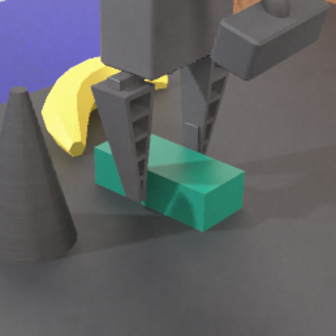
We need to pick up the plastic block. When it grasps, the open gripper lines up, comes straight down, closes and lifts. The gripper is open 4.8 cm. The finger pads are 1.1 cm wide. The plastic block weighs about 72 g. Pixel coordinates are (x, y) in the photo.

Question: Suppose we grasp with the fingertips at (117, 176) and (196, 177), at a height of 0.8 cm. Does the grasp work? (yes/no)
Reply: no
